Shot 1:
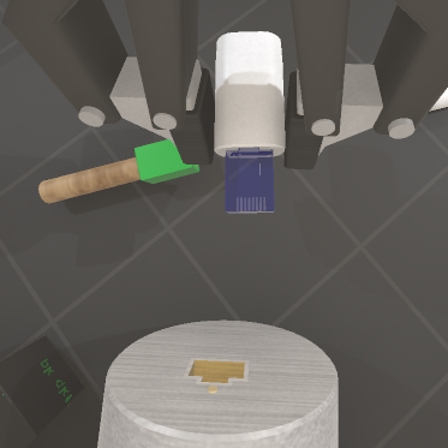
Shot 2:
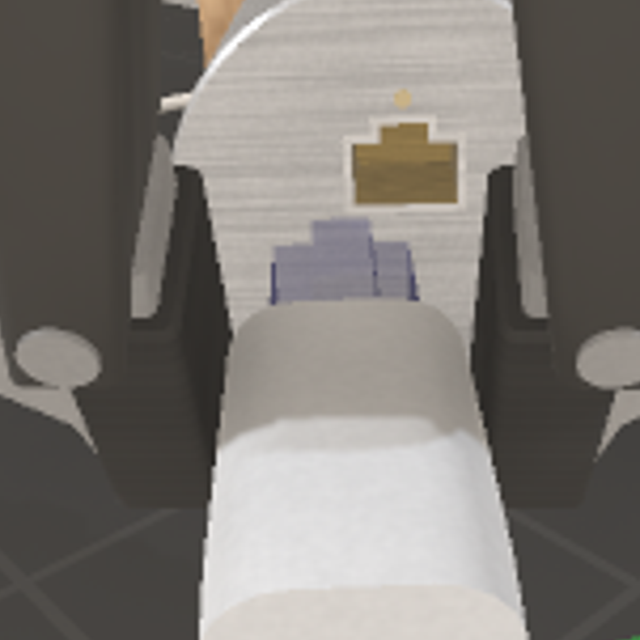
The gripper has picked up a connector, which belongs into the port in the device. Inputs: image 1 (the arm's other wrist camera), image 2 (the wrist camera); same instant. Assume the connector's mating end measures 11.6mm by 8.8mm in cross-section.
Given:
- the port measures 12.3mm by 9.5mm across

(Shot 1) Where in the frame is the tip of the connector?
(250, 212)

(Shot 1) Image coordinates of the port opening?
(217, 368)

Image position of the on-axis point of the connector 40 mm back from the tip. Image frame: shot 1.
(249, 63)

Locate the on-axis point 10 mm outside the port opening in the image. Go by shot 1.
(220, 322)

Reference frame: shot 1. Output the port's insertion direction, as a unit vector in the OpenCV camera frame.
[-0.05, 0.98, -0.18]

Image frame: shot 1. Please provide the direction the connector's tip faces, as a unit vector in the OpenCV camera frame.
[0.01, 0.98, -0.22]

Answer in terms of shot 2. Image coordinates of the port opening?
(404, 174)

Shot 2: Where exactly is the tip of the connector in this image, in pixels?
(342, 277)

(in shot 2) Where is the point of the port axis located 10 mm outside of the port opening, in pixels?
(406, 205)

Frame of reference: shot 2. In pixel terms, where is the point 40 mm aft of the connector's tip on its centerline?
(360, 592)

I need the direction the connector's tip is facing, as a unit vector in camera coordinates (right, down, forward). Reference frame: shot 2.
[-0.06, -0.62, 0.79]

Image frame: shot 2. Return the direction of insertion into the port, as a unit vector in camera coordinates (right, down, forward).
[0.01, -0.59, 0.81]

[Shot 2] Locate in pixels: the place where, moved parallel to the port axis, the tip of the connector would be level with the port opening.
(353, 145)

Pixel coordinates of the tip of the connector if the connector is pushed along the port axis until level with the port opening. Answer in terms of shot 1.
(242, 378)

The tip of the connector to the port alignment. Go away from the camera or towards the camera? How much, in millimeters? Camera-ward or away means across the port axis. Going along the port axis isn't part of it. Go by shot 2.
Away, 3.3 mm

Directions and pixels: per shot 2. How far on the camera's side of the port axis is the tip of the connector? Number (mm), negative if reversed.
3.3

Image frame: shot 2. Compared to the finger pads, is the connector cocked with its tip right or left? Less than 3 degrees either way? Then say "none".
Left

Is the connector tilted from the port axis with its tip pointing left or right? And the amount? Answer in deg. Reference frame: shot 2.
Left, 4 degrees

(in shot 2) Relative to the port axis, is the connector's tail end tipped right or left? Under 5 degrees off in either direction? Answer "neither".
neither

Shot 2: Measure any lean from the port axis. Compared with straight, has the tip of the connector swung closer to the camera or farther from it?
closer

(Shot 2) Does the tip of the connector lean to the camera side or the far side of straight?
It leans to the camera side, by 2°.

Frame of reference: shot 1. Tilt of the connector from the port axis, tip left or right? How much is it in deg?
Right, 3 degrees

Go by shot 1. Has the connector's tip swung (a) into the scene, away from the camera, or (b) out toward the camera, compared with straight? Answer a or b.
b

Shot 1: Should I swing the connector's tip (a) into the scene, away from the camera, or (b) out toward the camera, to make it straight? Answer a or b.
a
